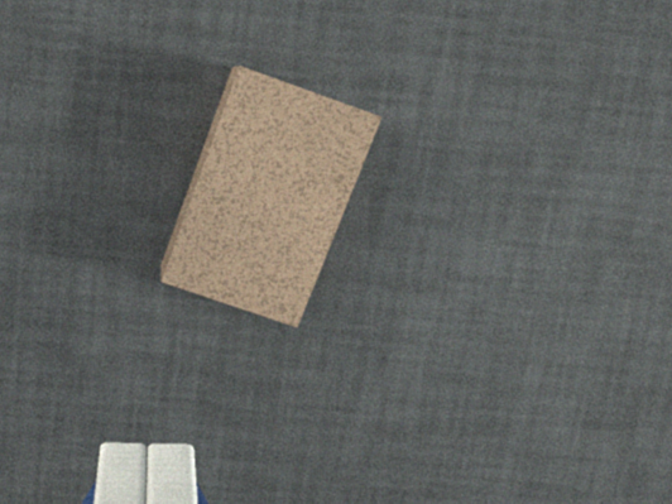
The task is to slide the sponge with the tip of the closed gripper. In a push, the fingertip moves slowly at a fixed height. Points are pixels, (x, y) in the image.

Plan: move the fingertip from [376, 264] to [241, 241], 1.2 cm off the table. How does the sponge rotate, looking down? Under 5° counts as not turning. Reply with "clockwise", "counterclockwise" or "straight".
clockwise
